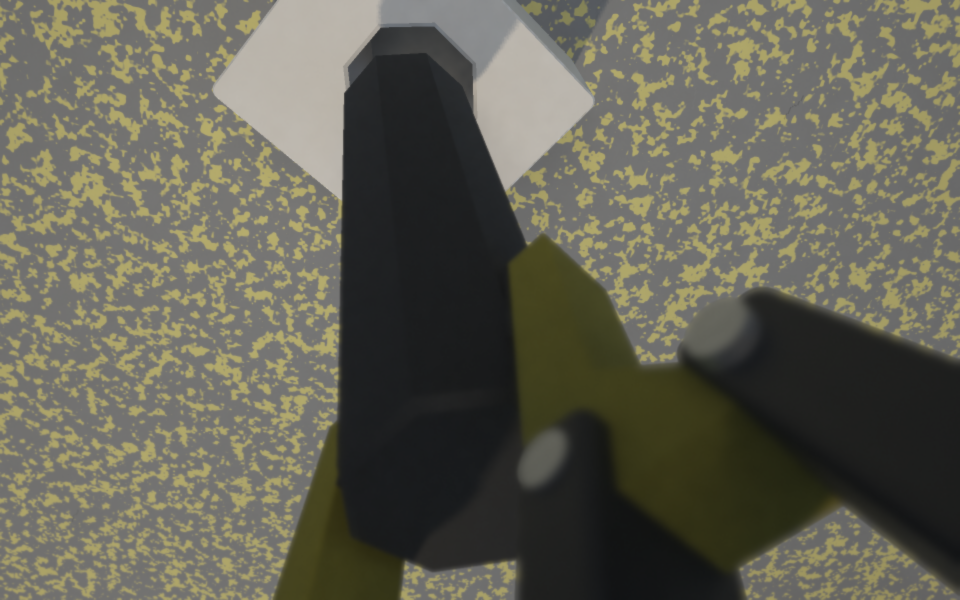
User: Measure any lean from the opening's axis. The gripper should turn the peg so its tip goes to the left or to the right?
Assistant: So the tip goes to the right.
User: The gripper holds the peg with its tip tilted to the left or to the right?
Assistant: The tip is tilted to the left.
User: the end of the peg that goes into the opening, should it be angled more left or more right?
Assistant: right
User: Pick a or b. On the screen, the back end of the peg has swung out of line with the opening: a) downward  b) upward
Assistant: a
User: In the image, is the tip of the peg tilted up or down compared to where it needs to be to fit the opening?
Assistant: up
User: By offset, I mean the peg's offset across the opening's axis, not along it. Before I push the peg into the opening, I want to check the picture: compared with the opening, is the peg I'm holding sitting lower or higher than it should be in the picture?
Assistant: lower
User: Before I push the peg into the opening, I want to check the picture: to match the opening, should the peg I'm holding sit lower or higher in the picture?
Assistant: higher
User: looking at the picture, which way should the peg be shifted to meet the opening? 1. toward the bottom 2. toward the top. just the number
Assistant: 2
